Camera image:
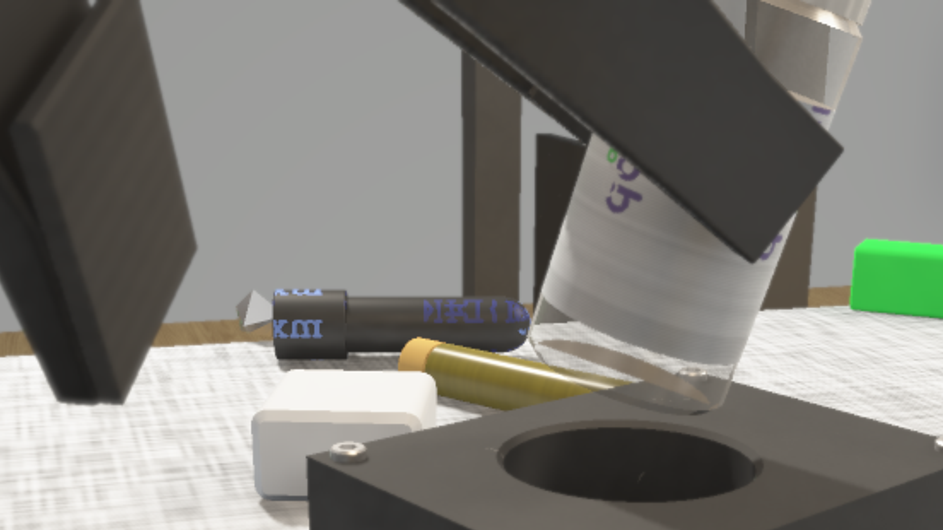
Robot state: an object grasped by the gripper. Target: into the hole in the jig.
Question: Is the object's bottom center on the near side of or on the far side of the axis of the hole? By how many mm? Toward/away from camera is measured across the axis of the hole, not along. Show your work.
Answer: Bottom at (622,376), hole at (629,457)
Gap along the axis ≈ 14.4 mm
Pushed straight in, it lands at (620,449)
Its miss has a component of 7.1 px to the far side
Scale that way ≈ 1.62 px/mm
Offset = 7.1 / 1.62 = 4.4 mm
Final answer: Far side, 4.4 mm
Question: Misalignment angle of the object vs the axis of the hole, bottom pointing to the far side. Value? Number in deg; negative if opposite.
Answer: 1
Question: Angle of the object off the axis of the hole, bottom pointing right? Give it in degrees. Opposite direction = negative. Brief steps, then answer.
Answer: Bottom at (622,376)
50 mm back along its center line: (715,112)
If it were straight, that would be at (633,96)
The difference has a component of 83.5 px right
At about 5.76 px/mm, that's 83.5 / 5.76 = 14.5 mm
Its upper end leans asin(14.5 / 50) = 17° that way, so its bottom points left
Final answer: -17
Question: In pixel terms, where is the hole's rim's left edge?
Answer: (503,452)
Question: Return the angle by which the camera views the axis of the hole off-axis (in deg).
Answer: 72°
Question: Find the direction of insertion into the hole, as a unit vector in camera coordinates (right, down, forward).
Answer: [-0.03, 0.94, 0.33]
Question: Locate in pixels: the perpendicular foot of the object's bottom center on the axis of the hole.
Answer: (632,382)
